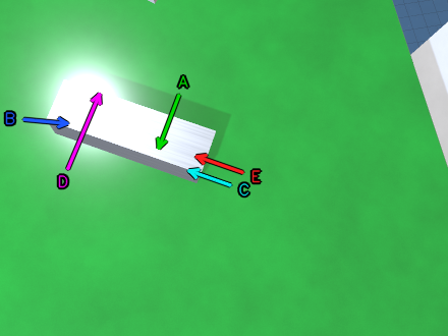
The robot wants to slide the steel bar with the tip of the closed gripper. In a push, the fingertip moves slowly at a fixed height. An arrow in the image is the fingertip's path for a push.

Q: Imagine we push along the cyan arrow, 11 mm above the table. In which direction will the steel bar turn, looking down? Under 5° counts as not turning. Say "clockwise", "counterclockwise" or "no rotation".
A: no rotation
